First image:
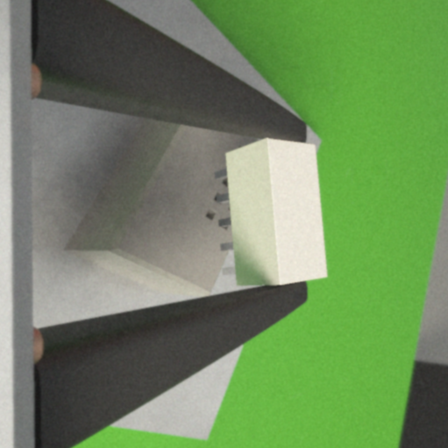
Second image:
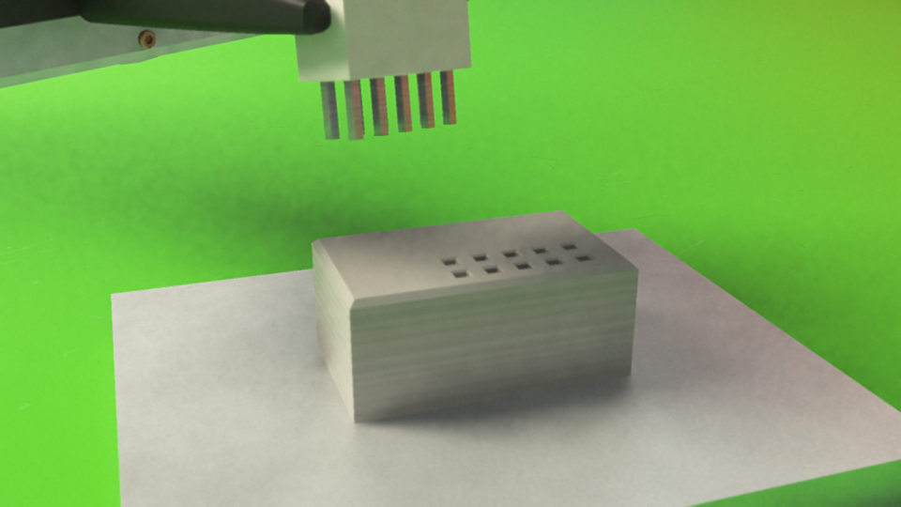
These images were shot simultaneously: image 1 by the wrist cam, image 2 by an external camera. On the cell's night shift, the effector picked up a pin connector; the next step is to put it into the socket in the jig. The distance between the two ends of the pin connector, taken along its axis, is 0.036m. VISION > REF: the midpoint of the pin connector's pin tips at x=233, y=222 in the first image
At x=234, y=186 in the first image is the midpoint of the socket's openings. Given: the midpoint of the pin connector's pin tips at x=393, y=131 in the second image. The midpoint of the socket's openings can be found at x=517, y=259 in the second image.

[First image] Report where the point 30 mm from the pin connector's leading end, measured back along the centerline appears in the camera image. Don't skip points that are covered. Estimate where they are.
x=286, y=212

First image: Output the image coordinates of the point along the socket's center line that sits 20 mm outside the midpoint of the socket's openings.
x=268, y=183

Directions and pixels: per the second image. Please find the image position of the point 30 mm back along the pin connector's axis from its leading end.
x=383, y=3

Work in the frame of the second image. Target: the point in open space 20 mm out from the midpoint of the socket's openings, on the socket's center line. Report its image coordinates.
x=520, y=181

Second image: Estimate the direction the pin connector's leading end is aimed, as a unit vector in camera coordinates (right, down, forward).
[0.07, 0.98, 0.21]

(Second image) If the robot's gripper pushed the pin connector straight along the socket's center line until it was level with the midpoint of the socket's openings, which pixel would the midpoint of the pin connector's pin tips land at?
x=396, y=250

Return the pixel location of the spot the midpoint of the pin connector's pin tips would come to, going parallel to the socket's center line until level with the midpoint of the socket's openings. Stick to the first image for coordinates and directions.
x=176, y=224

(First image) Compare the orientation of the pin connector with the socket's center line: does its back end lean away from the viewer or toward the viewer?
Toward

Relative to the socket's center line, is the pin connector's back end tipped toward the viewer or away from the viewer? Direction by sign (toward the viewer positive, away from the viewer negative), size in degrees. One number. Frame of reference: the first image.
9

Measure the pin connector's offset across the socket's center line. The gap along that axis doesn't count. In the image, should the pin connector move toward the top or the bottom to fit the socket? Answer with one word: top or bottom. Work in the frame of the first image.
top

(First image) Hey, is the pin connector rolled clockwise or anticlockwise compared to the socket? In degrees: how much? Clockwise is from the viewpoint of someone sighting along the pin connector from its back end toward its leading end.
Anticlockwise, 30°

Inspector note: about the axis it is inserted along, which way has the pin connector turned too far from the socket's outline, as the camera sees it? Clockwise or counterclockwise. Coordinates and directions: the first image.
counterclockwise

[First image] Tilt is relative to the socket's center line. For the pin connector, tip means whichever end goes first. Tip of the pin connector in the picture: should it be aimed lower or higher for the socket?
higher

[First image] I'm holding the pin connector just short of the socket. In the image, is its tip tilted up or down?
Down

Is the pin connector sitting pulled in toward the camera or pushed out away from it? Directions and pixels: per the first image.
Pulled in toward the camera, 28 mm.

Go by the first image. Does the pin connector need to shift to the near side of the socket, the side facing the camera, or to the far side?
far

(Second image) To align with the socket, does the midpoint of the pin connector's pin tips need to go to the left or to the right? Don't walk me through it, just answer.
Right

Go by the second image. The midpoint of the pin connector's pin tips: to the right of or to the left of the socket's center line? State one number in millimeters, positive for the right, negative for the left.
-30
